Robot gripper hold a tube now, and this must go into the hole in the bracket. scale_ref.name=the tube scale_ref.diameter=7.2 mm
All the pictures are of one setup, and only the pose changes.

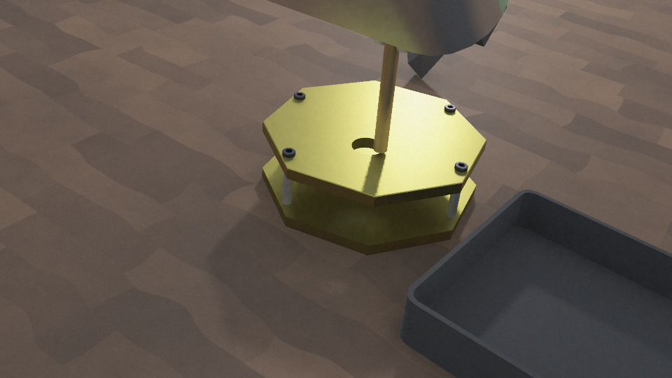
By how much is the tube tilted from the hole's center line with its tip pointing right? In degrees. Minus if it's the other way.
1
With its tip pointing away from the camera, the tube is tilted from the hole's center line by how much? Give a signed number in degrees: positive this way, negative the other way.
4
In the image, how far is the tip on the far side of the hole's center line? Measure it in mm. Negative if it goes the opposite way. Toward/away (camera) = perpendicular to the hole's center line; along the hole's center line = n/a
-3.8
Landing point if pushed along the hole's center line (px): (379, 151)

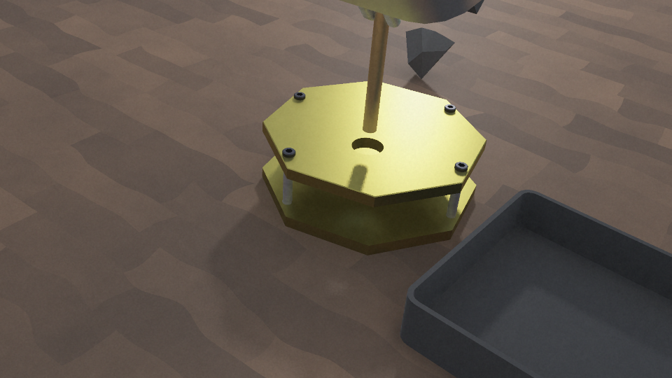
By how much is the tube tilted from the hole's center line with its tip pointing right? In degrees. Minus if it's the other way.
0
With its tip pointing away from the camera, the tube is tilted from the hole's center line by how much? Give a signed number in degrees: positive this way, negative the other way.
0
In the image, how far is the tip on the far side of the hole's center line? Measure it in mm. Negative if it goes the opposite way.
0.0
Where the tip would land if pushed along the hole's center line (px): (367, 146)

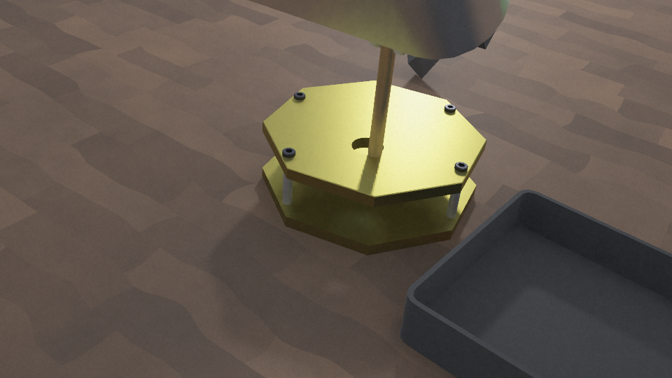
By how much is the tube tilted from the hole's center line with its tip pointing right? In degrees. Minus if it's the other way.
0
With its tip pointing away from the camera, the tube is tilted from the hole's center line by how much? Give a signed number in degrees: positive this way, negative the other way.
1
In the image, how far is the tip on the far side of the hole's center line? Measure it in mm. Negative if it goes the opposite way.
-6.8
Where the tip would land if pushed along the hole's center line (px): (374, 153)

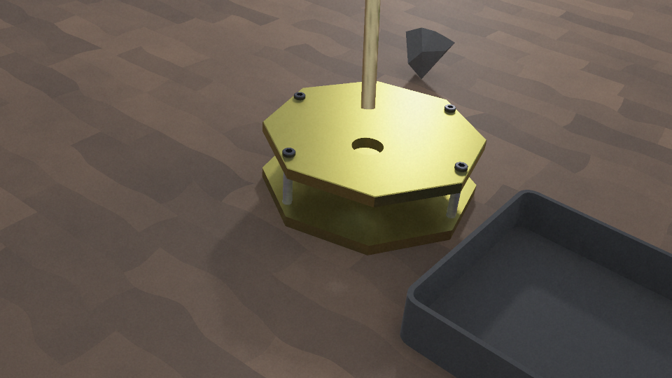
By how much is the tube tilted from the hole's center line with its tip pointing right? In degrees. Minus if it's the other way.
4
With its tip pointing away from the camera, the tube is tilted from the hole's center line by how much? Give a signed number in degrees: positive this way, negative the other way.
-16
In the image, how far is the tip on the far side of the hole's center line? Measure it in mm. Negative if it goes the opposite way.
-0.5
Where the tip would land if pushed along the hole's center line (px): (363, 146)
